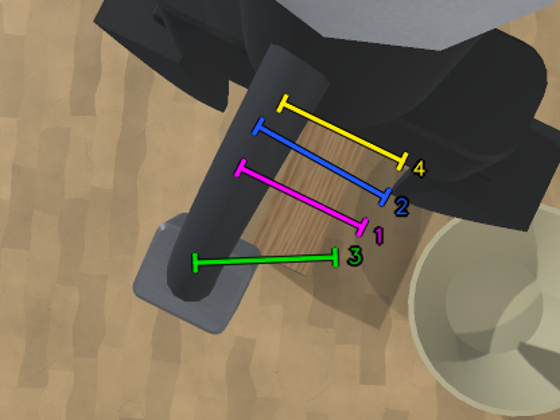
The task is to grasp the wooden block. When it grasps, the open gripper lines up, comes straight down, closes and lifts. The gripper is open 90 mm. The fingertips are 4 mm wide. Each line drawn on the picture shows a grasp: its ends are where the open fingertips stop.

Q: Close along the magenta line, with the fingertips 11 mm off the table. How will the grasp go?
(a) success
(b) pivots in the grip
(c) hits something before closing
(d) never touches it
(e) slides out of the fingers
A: a
